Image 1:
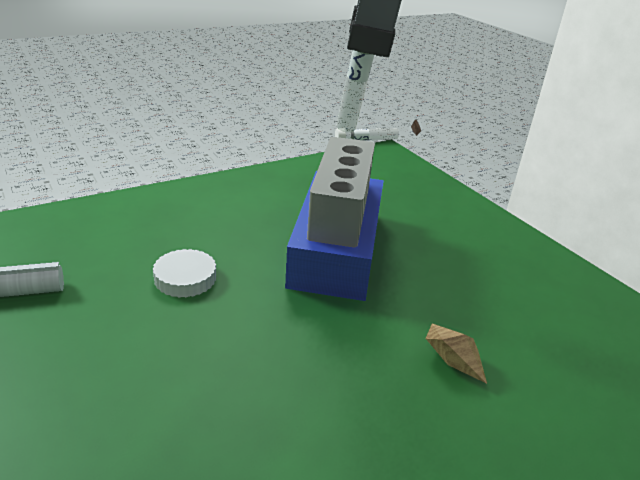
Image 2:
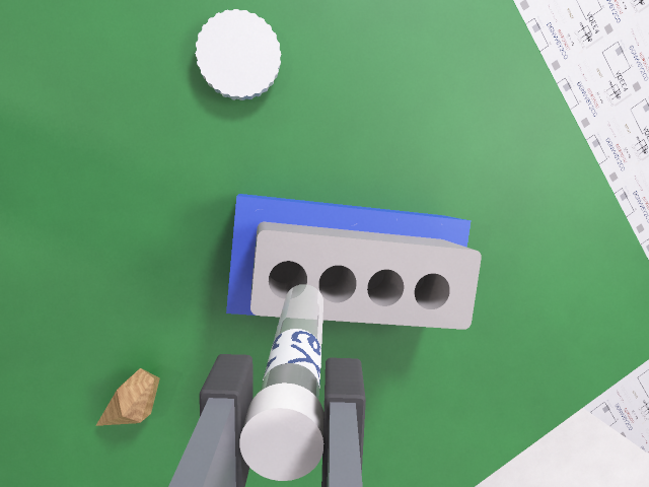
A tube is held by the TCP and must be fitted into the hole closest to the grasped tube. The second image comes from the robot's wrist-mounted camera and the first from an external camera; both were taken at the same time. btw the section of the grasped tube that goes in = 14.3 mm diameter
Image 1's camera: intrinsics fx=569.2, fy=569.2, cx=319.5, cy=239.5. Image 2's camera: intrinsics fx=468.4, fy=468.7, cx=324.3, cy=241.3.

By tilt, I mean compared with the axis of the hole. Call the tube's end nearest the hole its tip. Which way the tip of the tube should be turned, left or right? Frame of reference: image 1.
It should be turned to the right.

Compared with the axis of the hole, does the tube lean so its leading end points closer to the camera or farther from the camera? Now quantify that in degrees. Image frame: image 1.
Farther, 9 degrees

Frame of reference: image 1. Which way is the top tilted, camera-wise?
Toward the camera.

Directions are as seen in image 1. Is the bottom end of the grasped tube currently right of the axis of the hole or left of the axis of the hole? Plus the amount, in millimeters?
Left, 1.8 mm

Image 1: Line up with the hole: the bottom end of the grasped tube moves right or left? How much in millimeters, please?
Right, 1.8 mm

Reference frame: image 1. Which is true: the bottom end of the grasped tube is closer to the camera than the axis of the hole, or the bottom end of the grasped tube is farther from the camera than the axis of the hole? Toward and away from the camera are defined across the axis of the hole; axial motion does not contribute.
Farther

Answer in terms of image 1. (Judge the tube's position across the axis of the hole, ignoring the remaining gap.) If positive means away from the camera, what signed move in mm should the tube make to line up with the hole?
-2.9 mm
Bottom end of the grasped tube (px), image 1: (345, 127)
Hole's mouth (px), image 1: (341, 186)
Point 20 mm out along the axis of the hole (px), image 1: (344, 162)
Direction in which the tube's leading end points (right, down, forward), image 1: [-0.17, 0.73, 0.67]
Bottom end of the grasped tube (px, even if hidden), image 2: (304, 301)
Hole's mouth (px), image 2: (288, 280)
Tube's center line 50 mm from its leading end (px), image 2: (293, 370)
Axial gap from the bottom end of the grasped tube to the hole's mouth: 46.1 mm
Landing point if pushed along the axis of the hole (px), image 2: (294, 276)
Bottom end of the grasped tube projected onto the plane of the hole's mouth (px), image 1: (339, 184)

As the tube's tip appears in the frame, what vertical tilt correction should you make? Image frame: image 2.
Tip tilted down

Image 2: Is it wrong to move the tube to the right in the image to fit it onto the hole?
Yes

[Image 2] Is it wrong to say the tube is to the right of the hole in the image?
No
